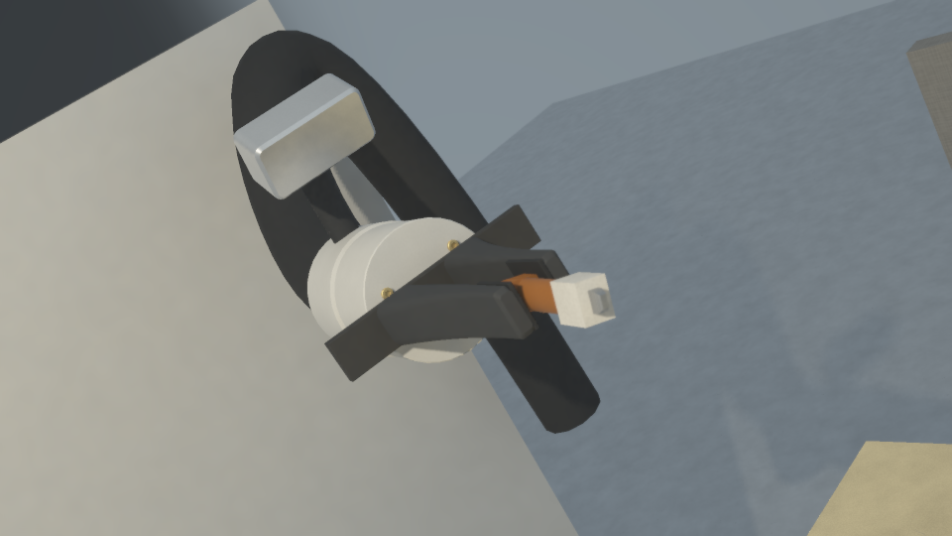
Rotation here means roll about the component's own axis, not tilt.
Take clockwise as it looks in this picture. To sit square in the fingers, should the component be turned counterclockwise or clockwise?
Counterclockwise
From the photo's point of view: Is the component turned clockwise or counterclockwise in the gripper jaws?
Clockwise
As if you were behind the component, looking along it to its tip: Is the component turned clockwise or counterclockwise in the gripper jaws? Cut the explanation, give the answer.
Counterclockwise
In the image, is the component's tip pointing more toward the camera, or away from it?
Toward
